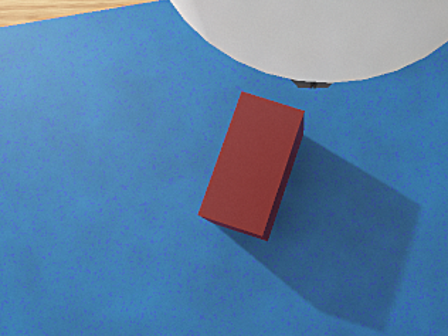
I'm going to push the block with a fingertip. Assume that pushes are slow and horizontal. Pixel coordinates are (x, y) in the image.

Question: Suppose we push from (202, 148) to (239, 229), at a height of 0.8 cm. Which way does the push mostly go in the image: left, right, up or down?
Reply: down

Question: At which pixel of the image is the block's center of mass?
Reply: (255, 171)

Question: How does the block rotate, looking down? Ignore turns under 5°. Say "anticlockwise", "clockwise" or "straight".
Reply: anticlockwise
